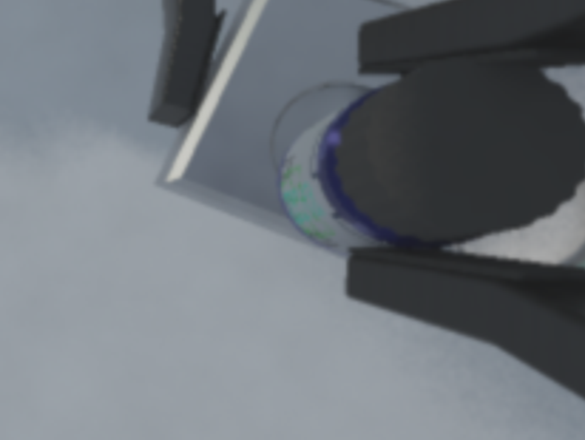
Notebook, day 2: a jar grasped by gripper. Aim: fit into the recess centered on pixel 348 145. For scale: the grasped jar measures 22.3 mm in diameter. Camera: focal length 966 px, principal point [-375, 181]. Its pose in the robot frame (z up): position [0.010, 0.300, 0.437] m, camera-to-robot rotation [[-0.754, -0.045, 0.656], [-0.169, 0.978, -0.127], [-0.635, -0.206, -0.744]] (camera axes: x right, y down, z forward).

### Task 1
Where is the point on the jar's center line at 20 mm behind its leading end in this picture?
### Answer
[408, 168]
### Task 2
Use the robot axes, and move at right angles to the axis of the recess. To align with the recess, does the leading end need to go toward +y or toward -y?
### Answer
-y
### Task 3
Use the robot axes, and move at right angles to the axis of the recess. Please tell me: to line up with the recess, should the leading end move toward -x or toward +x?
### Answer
-x
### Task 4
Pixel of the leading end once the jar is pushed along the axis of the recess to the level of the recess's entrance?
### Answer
[244, 199]
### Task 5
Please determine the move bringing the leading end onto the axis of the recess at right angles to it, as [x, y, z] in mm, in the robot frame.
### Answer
[-16.7, -13.4, -5.1]
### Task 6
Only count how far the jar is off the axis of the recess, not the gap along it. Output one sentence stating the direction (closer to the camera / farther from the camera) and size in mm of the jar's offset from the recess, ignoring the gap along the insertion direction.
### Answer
The jar is 21 mm closer to the camera.
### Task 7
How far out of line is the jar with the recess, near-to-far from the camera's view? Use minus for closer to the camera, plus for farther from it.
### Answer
-21 mm
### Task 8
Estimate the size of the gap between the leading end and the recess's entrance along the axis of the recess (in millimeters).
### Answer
61
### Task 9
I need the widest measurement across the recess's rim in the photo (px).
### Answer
149
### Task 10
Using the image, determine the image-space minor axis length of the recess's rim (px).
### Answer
125
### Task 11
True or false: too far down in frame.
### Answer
True
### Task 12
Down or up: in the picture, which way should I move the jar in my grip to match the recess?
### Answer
up
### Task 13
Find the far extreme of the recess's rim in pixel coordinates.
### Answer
[422, 132]
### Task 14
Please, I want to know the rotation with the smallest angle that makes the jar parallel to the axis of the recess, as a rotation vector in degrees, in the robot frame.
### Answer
[-4, -3, -1]
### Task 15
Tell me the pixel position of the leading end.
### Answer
[358, 186]
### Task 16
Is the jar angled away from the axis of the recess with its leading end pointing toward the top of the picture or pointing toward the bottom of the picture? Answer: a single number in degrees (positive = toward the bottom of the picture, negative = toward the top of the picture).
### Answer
+5
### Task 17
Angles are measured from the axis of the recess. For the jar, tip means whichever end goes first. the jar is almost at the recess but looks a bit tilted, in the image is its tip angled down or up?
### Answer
its tip is angled down.
